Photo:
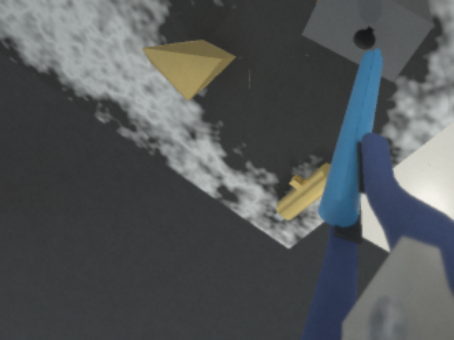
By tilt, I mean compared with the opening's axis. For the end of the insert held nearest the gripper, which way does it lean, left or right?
left

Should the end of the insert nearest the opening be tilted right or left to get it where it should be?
left

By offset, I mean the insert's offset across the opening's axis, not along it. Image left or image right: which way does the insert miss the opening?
Image right

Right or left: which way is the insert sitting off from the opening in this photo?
right

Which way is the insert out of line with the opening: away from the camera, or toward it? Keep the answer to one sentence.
It is out of line away from the camera.

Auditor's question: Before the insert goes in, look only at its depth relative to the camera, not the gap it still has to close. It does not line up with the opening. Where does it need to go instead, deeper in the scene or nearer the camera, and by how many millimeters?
Nearer the camera, 4 mm

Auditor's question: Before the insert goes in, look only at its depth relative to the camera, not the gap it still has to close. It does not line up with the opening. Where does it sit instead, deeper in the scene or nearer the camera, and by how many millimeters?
Deeper in the scene, 4 mm
